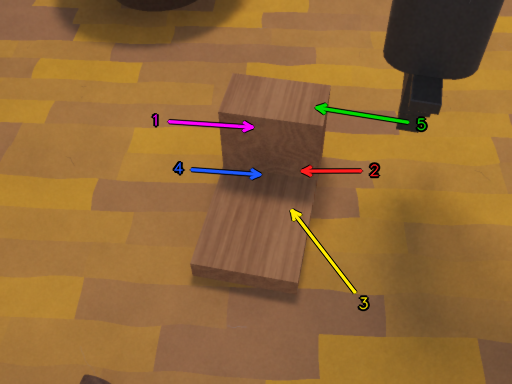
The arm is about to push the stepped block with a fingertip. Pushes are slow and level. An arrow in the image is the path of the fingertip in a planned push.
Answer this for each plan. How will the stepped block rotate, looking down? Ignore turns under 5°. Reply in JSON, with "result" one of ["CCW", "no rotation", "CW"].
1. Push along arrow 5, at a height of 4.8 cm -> {"result": "CCW"}
